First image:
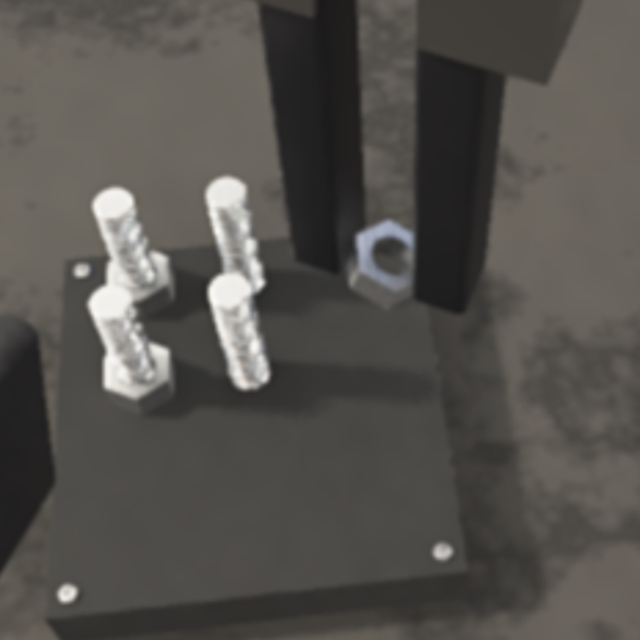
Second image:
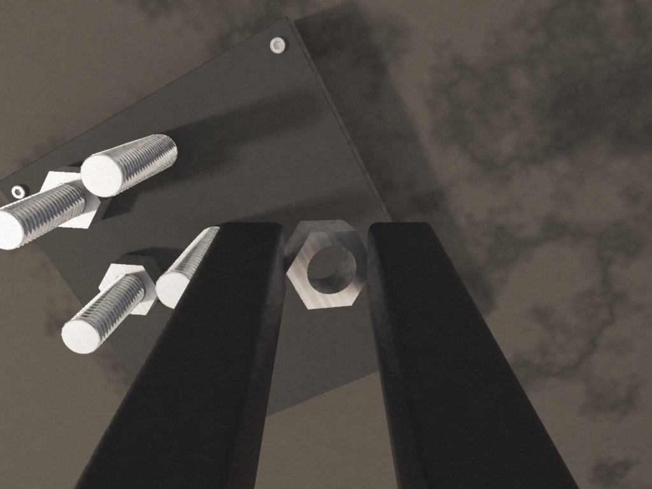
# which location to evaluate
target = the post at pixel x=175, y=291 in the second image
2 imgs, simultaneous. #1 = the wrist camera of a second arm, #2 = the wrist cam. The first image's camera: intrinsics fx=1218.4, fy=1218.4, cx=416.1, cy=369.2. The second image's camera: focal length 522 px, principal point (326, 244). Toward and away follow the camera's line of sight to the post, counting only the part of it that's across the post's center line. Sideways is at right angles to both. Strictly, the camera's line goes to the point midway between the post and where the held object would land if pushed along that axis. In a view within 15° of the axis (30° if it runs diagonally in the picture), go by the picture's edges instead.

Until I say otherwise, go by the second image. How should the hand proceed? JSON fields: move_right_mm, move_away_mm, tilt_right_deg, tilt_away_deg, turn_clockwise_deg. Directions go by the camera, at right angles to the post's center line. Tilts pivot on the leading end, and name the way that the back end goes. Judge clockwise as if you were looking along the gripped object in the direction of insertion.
{"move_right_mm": -24.5, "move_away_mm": 27.1, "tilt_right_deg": -18, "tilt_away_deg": 10, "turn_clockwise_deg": 0}
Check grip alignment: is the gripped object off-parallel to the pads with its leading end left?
Yes
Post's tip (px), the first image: (229, 289)
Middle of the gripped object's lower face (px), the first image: (381, 273)
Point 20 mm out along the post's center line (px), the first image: (216, 235)
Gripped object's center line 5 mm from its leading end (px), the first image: (388, 263)
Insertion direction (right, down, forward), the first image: [0.02, 0.54, 0.84]
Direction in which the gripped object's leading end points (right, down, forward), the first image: [-0.31, 0.41, 0.86]
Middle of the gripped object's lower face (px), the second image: (319, 256)
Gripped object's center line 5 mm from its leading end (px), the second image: (326, 264)
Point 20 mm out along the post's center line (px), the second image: (142, 331)
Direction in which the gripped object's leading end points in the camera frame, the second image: [-0.30, -0.30, 0.91]
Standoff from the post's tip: 6.9 mm
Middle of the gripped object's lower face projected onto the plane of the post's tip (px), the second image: (321, 246)
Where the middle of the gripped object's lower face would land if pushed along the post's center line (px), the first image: (383, 291)
